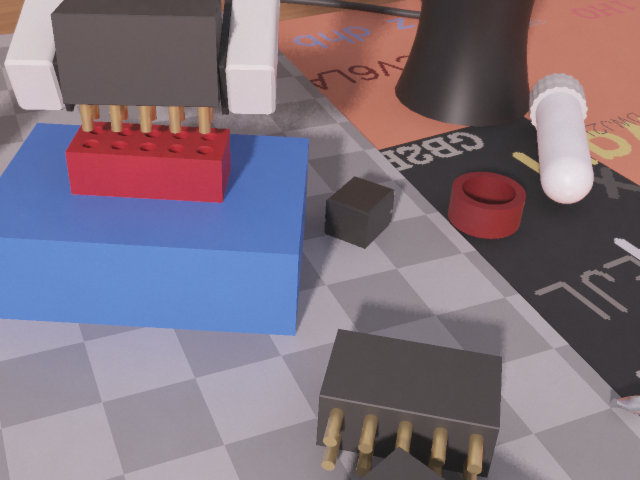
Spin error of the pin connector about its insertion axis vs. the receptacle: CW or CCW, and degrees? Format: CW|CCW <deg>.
CCW 2
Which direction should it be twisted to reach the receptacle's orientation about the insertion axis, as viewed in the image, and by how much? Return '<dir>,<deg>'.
clockwise,2
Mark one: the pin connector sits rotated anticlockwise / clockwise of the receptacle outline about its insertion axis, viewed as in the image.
anticlockwise
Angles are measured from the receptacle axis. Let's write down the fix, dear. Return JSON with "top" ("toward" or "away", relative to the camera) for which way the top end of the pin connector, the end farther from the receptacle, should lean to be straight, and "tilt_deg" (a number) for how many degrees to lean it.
{"top": "toward", "tilt_deg": 3}
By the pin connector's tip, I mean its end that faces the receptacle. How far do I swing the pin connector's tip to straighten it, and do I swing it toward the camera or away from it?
3°, away from the camera
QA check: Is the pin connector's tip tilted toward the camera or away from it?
The tip is tilted 3° toward the camera.
